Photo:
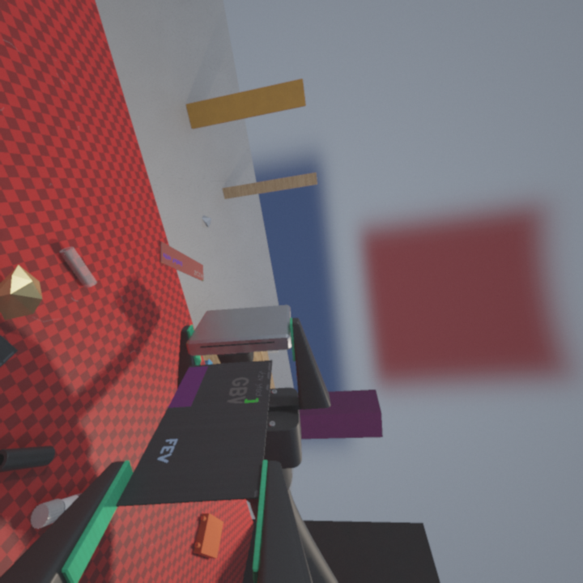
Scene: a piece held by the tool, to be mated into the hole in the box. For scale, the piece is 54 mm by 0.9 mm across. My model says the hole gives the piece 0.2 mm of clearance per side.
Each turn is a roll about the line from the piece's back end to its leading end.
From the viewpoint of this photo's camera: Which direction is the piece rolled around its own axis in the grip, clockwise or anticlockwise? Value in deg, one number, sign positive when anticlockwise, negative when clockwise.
5
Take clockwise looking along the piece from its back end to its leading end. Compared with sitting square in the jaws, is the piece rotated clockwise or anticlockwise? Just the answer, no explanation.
Anticlockwise
